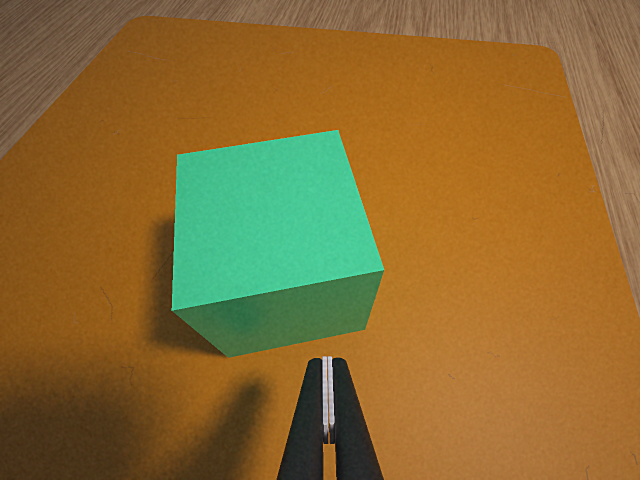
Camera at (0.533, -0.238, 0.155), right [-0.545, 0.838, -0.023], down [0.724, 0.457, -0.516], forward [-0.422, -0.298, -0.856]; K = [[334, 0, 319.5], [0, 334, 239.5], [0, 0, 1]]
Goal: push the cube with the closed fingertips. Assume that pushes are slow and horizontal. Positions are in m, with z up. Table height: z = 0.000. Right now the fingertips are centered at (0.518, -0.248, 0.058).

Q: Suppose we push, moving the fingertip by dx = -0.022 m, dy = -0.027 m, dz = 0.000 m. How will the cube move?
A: It slides along with almost no turn.
